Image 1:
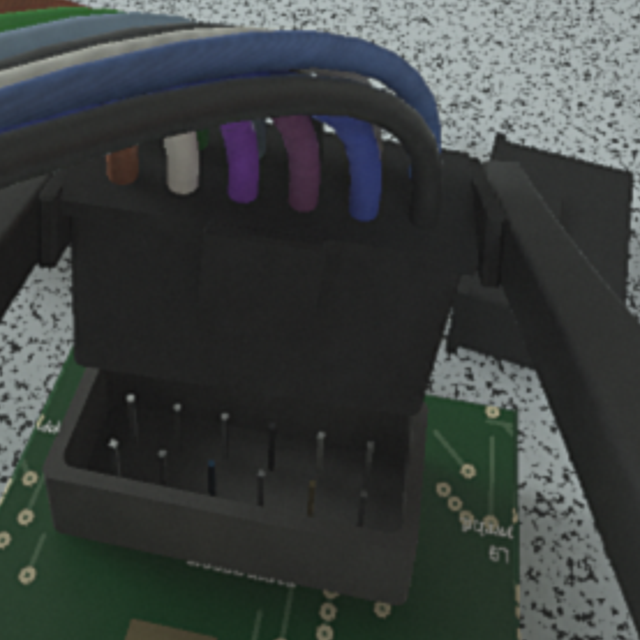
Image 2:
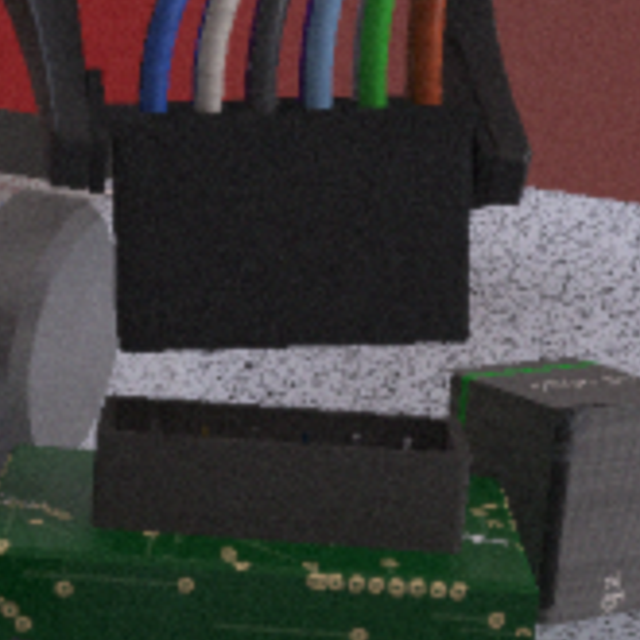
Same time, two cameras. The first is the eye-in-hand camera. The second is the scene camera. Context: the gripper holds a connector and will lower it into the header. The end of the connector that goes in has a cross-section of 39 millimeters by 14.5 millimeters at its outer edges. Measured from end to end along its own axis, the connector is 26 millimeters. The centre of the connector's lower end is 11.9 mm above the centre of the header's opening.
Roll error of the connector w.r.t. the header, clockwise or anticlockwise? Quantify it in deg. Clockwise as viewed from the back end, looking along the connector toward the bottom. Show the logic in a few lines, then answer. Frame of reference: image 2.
Across its bottom, its midline runs from (117,340) to (459,329)
Matched to the header, that would run from (117,336) to (461,332)
So it's rolled about 5° anticlockwise
Final answer: anticlockwise, 5°
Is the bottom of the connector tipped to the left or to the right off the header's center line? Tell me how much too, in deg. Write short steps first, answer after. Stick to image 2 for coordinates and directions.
Bottom at (288,334)
20 mm back along its center line: (287,159)
If it were straight, that would be at (301,160)
The difference has a component of 14.2 px to the left
At about 8.99 px/mm, that's 14.2 / 8.99 = 1.6 mm
Its back end leans asin(1.6 / 20) = 5° that way, so its bottom points to the right
Final answer: right, 5°
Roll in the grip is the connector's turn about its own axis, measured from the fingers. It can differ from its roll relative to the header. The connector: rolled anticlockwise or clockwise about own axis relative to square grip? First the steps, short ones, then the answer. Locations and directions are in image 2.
Across its bottom, its midline runs from (117,340) to (459,329)
Square in the fingers, that would run from (117,342) to (456,327)
So it's rolled about 4° clockwise
Final answer: clockwise
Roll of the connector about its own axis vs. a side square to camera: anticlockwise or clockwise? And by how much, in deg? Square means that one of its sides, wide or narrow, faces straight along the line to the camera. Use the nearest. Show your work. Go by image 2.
Across its bottom, its midline runs from (117,340) to (459,329)
Square to the camera, that would run from (117,336) to (461,333)
So it's rolled about 6° anticlockwise
Final answer: anticlockwise, 6°
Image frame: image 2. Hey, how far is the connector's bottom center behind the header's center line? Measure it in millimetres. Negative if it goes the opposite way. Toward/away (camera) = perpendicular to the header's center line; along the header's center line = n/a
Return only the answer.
-5.0
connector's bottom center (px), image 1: (254,335)
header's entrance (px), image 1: (242,436)
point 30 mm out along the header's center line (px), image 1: (243,261)
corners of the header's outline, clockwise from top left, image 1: (106,352), (414,410), (402,535), (58,464)
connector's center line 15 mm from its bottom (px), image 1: (266,248)
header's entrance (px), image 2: (281,424)
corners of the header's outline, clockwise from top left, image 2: (118,398), (446,420), (456,453), (109,429)
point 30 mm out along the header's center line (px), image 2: (301,171)
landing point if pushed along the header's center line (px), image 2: (280,435)
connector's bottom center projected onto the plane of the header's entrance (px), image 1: (253,399)
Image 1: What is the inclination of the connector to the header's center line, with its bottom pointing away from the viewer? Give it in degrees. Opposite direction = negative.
1
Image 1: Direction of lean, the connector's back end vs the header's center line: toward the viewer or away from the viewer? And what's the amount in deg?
toward, 1°
